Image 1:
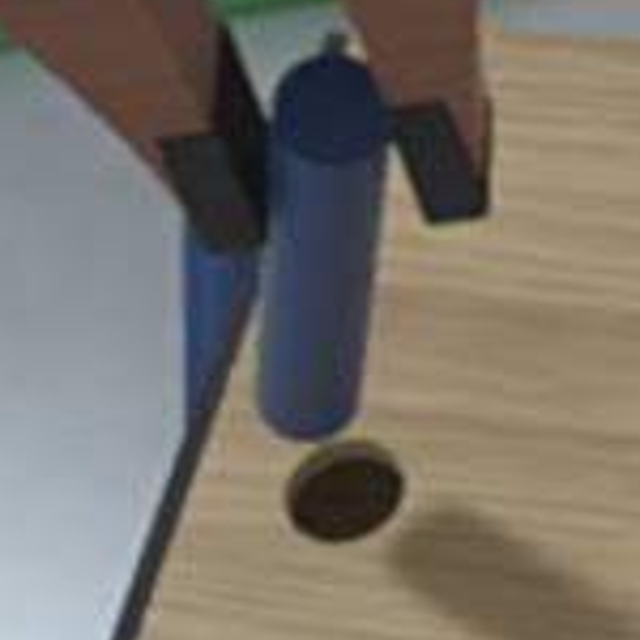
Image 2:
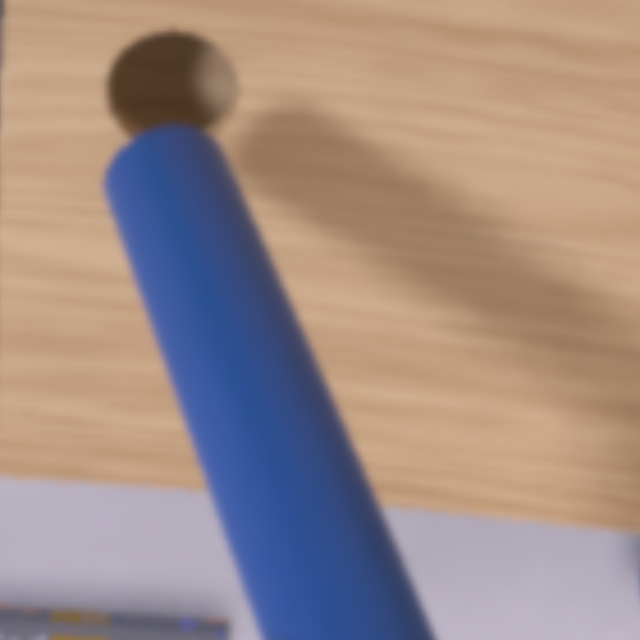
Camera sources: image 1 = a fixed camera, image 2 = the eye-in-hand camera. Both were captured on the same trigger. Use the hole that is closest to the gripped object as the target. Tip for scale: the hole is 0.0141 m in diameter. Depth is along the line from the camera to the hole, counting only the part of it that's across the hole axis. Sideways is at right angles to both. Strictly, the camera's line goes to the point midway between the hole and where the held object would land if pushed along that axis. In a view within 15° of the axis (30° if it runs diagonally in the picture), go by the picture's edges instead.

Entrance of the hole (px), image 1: (344, 491)
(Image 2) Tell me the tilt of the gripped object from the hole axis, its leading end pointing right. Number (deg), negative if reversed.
-17.3
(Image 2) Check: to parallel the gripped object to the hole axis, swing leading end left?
No
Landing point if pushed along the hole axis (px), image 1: (345, 492)
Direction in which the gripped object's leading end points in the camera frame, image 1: [-0.15, 0.40, 0.90]
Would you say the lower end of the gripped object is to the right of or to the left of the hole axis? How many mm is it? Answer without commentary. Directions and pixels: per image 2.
Right, 0.2 mm
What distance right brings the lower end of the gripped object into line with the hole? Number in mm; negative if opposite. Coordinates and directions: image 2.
-0.2
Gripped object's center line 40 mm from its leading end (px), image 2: (293, 500)
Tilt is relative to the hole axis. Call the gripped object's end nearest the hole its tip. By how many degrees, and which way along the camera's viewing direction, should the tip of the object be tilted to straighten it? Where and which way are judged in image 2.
12.2° away from the camera
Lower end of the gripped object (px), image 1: (307, 393)
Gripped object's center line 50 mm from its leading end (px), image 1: (321, 236)
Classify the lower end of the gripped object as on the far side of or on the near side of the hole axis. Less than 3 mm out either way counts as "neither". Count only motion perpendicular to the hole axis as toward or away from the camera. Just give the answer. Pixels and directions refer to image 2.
neither
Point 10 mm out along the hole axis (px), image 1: (326, 443)
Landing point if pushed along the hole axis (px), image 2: (173, 93)
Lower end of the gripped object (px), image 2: (165, 175)
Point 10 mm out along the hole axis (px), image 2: (168, 128)
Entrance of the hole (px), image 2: (172, 91)
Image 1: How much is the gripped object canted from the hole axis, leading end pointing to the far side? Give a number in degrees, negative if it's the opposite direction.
19.6
